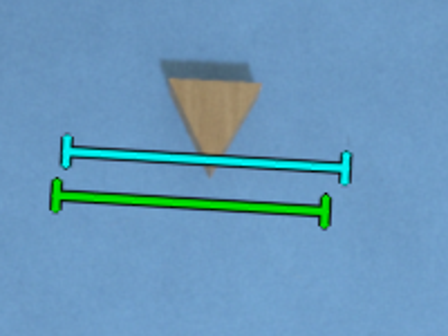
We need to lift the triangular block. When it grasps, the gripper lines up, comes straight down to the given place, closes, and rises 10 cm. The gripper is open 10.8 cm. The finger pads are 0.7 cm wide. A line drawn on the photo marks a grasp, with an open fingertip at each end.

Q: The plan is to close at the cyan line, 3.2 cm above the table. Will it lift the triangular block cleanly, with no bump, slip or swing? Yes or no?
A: No
